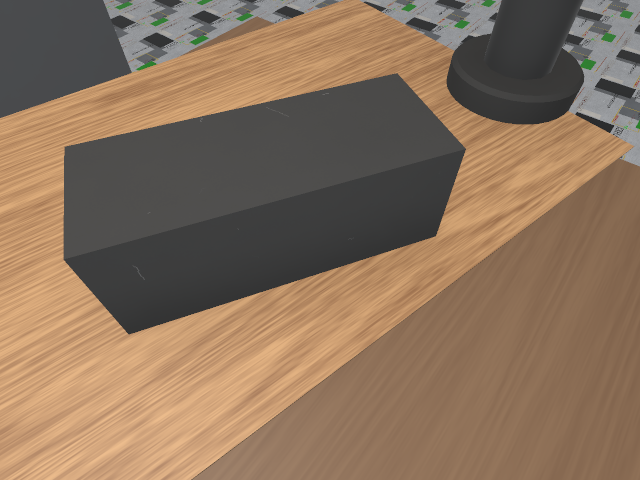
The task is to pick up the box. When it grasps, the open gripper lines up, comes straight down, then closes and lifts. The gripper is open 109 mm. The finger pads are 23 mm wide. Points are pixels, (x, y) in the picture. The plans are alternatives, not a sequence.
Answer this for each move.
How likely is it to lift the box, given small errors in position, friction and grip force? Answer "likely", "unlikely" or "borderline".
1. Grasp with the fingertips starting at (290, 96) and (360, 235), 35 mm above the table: likely
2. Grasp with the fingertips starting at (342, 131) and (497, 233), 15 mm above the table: borderline
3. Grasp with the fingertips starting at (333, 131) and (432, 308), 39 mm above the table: unlikely
